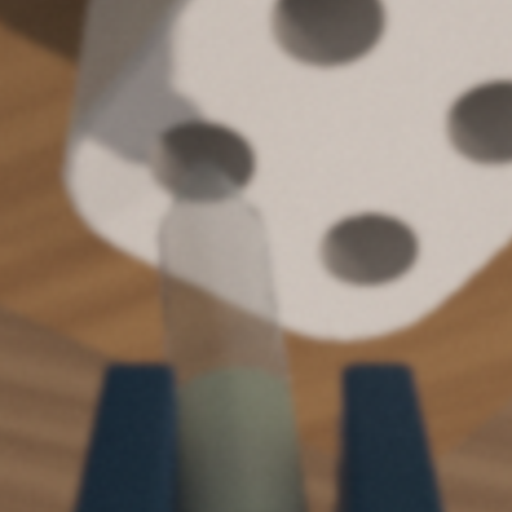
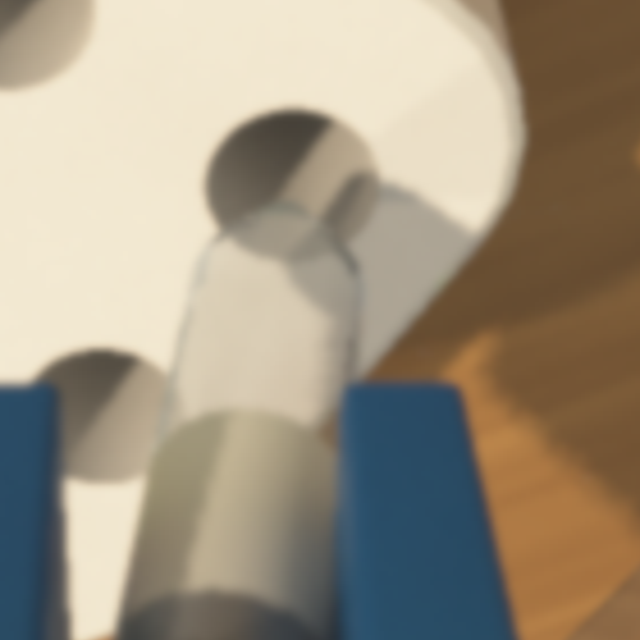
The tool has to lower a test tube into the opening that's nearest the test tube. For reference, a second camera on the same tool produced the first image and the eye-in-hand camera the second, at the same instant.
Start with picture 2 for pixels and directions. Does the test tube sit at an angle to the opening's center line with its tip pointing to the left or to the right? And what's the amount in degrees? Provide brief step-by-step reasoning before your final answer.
Tip at (287, 218)
30 mm back along its center line: (236, 567)
If it were straight, that would be at (310, 589)
The difference has a component of 72.4 px to the left
At about 24.85 px/mm, that's 72.4 / 24.85 = 2.9 mm
Its tail end leans asin(2.9 / 30) = 6° that way, so its tip points to the right
So: 6° right

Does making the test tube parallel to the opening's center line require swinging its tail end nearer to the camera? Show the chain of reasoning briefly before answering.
Tip at (287, 218)
30 mm back along its center line: (236, 567)
If it were straight, that would be at (310, 589)
The difference has a component of 23.5 px nearer to the camera
At about 19.7 px/mm, that's 23.5 / 19.7 = 1.2 mm
Its tail end leans asin(1.2 / 30) = 2° that way, so its tip points further from the camera
So: No

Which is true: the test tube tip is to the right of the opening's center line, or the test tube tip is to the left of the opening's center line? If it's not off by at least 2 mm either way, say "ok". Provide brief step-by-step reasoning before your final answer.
Tip at (287, 218), opening at (292, 186)
Gap along the axis ≈ 1.9 mm
Pushed straight in, it lands at (286, 200)
Its miss has a component of 6.1 px to the left
Scale that way ≈ 19.56 px/mm
Offset = 6.1 / 19.56 = 0.3 mm
So: ok

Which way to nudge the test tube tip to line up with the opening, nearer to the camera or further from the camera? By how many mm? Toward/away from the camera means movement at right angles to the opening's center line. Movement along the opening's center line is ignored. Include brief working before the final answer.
Picture 2: tip at (287, 218), opening at (292, 186)
Picture 1: tip at (204, 169), opening at (202, 163)
Let g be the gap along the axis, d the offset away from picture 2's camera, and s the offset to the right in picture 2
s ≈ -0.3 mm
In picture 2 it looks 1.6 mm out along the axis: 0.49 g + 0.87 d = 1.6
In picture 1 it looks 0.5 mm out along the axis: 0.64 g - 0.76 d + 0.1 s = 0.5
Solving: g = 1.8 mm, d = 0.8 mm
So: 0.8 mm nearer
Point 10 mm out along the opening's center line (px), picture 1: (198, 245)
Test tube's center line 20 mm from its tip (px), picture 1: (225, 355)
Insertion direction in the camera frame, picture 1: [0.00, -0.71, 0.70]
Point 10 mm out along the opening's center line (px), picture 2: (298, 288)
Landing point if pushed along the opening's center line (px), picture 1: (205, 155)

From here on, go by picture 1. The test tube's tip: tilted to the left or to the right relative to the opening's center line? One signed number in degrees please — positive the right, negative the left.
-6

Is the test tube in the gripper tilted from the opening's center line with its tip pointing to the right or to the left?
Left

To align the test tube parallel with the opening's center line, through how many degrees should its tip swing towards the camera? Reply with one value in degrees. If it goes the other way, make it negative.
-2

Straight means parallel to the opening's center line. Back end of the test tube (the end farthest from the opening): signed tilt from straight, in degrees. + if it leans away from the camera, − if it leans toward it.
2°
